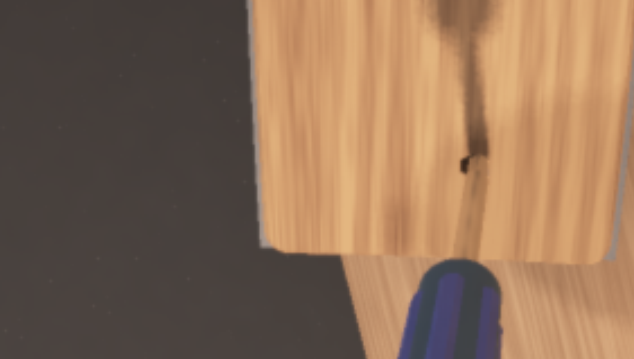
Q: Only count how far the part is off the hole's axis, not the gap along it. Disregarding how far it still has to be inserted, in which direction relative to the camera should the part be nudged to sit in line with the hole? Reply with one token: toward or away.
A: away
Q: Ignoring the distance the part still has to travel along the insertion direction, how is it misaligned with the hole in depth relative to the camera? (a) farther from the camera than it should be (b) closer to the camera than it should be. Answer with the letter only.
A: b
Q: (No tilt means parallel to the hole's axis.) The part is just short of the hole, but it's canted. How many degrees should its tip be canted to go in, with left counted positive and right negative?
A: +3°
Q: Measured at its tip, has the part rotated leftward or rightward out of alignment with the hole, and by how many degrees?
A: Rightward, 3°
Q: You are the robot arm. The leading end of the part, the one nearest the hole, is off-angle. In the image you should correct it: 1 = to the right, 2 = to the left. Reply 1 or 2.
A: 2
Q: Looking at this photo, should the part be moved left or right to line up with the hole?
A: It should be moved left.
